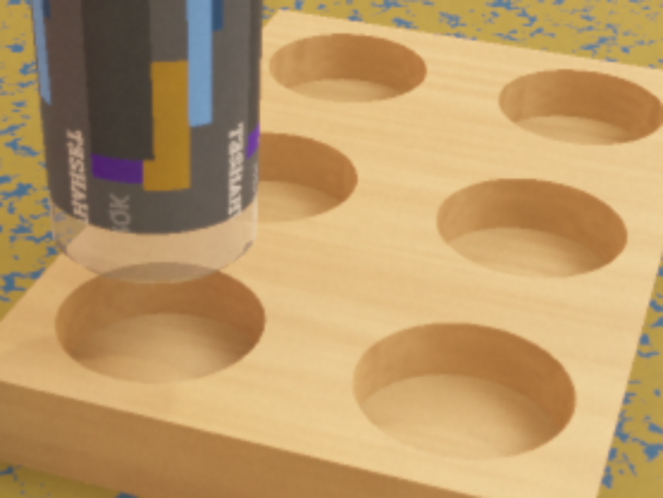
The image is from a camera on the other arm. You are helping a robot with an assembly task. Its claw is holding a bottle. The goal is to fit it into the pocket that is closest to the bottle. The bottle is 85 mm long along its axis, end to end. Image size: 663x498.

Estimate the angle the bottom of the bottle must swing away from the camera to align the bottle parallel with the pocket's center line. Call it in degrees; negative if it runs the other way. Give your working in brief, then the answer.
If it were straight, the bottle would be seen about 59° from end-on
It's seen about 62° from end-on
Its back end leans 62 - 59 = 3° farther from the camera, so its bottom points closer to the camera
=> 3

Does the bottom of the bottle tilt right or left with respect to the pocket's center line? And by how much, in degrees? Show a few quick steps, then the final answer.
Bottom at (155, 236)
30 mm back along its center line: (150, 82)
If it were straight, that would be at (145, 85)
The difference has a component of 4.7 px right
At about 5.7 px/mm, that's 4.7 / 5.7 = 0.8 mm
Its back end leans asin(0.8 / 30) = 2° that way, so its bottom points left
=> left, 2°

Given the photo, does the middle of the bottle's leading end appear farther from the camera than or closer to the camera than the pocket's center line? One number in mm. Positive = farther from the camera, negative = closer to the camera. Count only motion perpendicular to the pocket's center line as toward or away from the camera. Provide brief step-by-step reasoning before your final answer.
Bottom at (155, 236), pocket at (160, 319)
Gap along the axis ≈ 18.5 mm
Pushed straight in, it lands at (160, 317)
Its miss has a component of 1.8 px farther from the camera
Scale that way ≈ 2.83 px/mm
Offset = 1.8 / 2.83 = 0.6 mm
=> 0.6

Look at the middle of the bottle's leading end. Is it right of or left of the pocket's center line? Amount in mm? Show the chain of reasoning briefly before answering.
Bottom at (155, 236), pocket at (160, 319)
Gap along the axis ≈ 18.5 mm
Pushed straight in, it lands at (160, 317)
Its miss has a component of 0.1 px left
Scale that way ≈ 4.93 px/mm
Offset = 0.1 / 4.93 = 0.0 mm
=> 0.0 mm

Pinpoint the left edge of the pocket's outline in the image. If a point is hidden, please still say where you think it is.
(54, 324)

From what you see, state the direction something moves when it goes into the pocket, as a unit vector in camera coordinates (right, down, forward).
[-0.01, 0.70, 0.72]

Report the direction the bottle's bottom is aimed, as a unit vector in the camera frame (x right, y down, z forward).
[-0.04, 0.73, 0.69]
